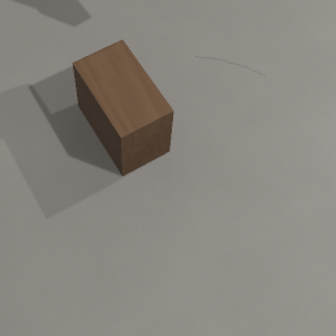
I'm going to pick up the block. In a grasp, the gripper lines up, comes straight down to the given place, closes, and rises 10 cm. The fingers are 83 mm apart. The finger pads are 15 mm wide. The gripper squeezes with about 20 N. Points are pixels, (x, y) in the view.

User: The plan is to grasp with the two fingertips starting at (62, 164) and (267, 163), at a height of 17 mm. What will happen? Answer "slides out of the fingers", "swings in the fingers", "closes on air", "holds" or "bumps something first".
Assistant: slides out of the fingers
